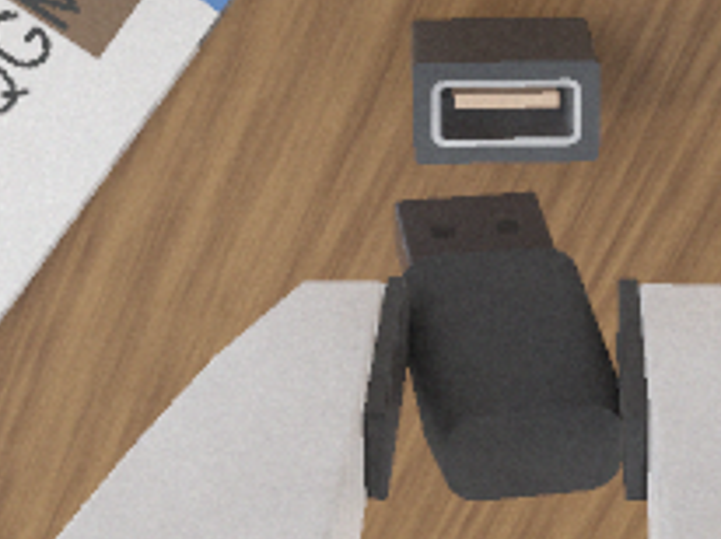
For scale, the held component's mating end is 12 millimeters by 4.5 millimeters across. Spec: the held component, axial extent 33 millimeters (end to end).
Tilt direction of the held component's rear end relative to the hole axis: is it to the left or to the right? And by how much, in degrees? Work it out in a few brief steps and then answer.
Tip at (464, 217)
30 mm back along its center line: (526, 425)
If it were straight, that would be at (478, 375)
The difference has a component of 42.1 px to the right
At about 13.88 px/mm, that's 42.1 / 13.88 = 3.0 mm
Its rear end leans asin(3.0 / 30) = 6° that way, so its tip points to the left
Answer: Right, 6°
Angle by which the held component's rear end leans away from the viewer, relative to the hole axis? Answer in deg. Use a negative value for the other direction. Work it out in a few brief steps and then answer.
Tip at (464, 217)
30 mm back along its center line: (526, 425)
If it were straight, that would be at (478, 375)
The difference has a component of 59.3 px away from the viewer
At about 12.36 px/mm, that's 59.3 / 12.36 = 4.8 mm
Its rear end leans asin(4.8 / 30) = 9° that way, so its tip points toward the viewer
Answer: 9
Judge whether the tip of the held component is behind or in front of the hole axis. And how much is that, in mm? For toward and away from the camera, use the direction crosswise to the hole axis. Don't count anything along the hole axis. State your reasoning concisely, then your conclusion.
Tip at (464, 217), hole at (506, 113)
Gap along the axis ≈ 21.7 mm
Pushed straight in, it lands at (457, 130)
Its miss has a component of 11.8 px away from the viewer
Scale that way ≈ 10.16 px/mm
Offset = 11.8 / 10.16 = 1.2 mm
Answer: Behind, 1.2 mm
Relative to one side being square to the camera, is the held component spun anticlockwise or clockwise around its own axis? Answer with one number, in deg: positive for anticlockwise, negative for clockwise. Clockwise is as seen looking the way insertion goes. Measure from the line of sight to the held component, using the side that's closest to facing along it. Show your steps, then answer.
Across its tip, its midline runs from (393, 222) to (535, 212)
Square to the camera, that would run from (396, 237) to (533, 197)
So it's rolled about 14° clockwise
Answer: -14
